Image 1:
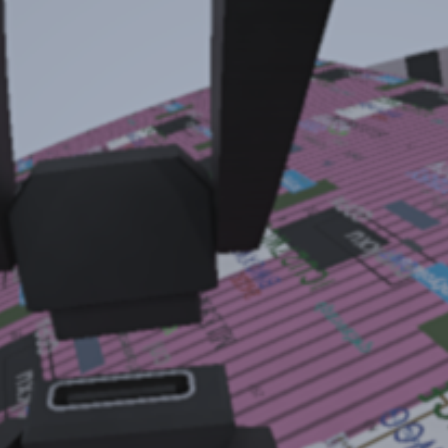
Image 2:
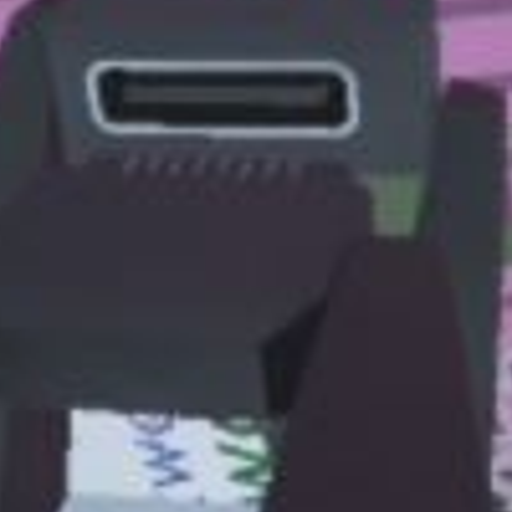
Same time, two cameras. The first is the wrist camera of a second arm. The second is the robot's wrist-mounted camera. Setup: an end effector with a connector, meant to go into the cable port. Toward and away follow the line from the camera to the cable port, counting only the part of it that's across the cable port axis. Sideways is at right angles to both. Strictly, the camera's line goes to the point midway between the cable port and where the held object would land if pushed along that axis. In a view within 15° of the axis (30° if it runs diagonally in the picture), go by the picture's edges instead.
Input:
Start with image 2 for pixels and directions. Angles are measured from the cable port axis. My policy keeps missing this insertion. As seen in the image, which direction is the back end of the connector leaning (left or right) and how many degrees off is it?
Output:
Left, 2.9 degrees
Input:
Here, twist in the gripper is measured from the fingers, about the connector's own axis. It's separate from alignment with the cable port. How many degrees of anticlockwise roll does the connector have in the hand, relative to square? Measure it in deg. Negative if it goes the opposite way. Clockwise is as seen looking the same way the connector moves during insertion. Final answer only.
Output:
-0.1
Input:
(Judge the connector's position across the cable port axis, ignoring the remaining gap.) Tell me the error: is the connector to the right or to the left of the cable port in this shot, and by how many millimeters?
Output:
To the right, 4.0 millimeters
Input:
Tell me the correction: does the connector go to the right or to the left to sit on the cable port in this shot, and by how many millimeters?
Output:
To the left, 4.0 millimeters
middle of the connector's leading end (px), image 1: (128, 324)
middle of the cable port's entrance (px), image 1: (120, 389)
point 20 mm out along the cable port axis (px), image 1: (107, 308)
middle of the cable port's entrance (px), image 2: (220, 98)
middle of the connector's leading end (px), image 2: (220, 186)
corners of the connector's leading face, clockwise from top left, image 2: (85, 151), (355, 161), (359, 221), (95, 210)
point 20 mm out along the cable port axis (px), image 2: (176, 191)
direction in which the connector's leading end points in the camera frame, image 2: [0.03, -0.45, 0.89]
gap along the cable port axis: 16.9 mm
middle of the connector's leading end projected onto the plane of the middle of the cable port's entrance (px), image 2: (254, 108)
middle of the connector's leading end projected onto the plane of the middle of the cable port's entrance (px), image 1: (138, 392)
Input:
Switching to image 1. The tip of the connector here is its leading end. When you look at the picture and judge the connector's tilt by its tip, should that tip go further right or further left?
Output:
The tip should go further left.
